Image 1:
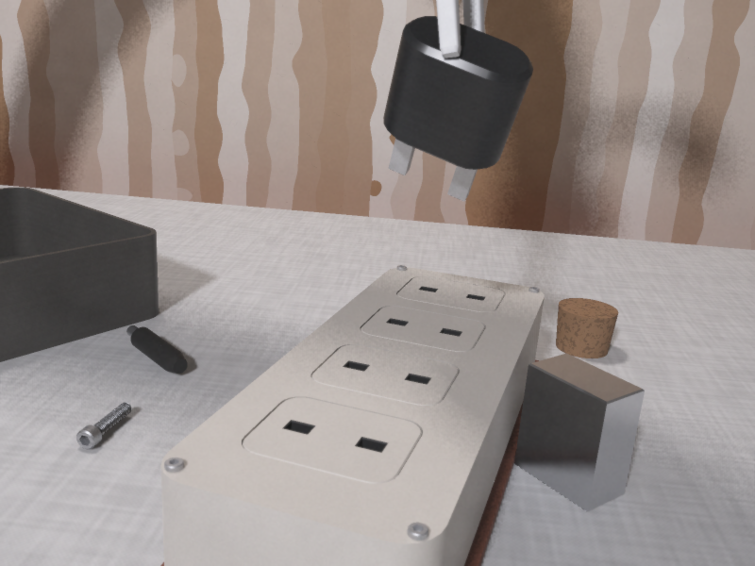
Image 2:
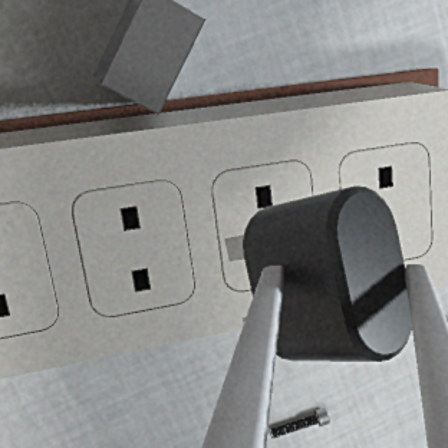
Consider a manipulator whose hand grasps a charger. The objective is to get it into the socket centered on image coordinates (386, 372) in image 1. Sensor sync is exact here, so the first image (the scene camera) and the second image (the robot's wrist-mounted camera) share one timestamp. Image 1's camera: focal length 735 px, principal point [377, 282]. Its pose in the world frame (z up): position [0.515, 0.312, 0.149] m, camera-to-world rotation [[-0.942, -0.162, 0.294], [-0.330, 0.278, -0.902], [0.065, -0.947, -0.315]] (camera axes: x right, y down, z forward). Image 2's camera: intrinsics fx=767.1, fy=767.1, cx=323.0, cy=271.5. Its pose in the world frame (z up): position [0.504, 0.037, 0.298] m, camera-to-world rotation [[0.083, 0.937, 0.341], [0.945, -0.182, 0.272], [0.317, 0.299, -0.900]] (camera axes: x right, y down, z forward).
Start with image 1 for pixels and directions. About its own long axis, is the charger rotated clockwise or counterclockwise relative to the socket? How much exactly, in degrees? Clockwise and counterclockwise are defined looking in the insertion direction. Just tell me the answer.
clockwise, 1 degree
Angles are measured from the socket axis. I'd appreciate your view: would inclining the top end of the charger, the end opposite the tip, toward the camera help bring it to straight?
No
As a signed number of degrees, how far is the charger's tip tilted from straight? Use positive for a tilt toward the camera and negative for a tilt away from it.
-29°
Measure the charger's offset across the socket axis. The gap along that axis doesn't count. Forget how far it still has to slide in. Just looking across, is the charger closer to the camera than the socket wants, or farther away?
farther away
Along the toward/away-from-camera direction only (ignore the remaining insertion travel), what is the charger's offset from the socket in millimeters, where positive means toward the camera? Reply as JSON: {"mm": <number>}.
{"mm": -22}
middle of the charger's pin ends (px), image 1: [427, 182]
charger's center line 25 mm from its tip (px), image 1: [445, 122]
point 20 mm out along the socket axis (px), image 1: [391, 317]
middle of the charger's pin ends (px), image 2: [240, 288]
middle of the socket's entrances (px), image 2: [267, 227]
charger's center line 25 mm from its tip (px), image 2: [298, 282]
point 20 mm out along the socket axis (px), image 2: [282, 242]
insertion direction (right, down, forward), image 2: [-0.32, -0.30, 0.90]
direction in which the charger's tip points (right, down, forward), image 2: [-0.65, 0.08, 0.75]
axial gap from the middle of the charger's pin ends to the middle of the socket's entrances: 61 mm
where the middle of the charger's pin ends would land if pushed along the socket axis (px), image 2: [201, 231]
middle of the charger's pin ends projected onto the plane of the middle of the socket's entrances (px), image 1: [413, 349]
